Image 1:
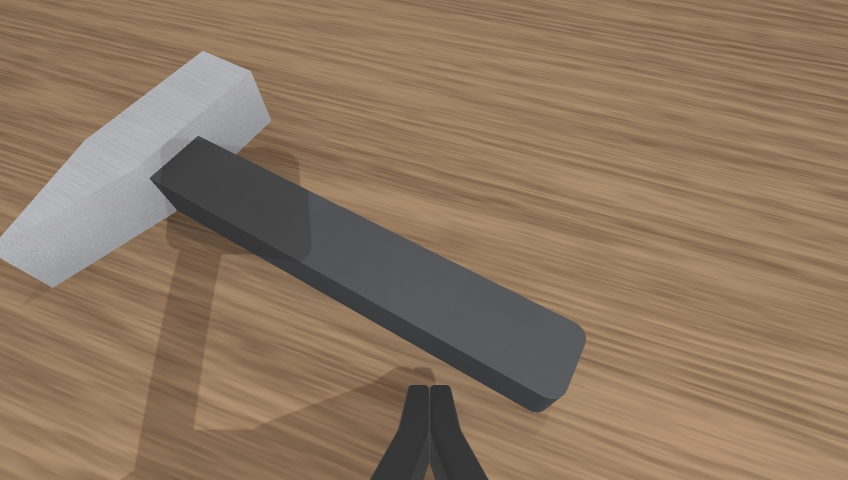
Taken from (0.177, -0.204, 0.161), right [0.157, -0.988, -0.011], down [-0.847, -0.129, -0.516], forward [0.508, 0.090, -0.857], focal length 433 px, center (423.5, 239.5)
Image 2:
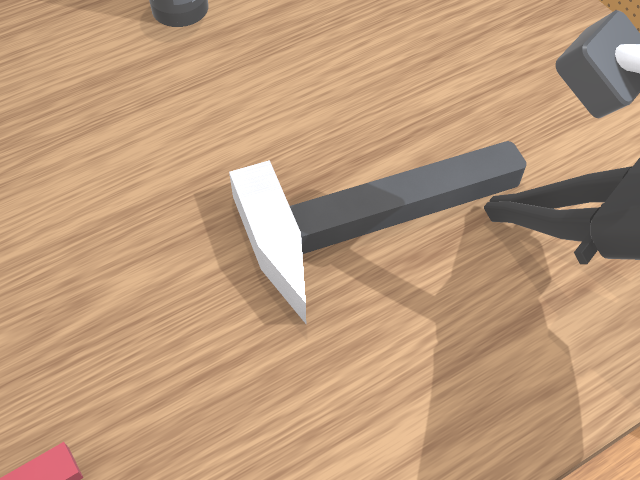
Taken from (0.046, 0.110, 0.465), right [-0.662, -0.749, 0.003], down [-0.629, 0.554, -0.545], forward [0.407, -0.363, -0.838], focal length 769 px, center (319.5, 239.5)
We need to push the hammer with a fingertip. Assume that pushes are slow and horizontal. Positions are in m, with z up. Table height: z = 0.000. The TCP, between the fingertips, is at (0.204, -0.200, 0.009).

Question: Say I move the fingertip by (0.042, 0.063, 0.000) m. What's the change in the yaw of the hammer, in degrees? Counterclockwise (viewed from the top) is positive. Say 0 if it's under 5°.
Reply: 0

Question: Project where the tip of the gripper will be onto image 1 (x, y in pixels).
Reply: (288, 268)
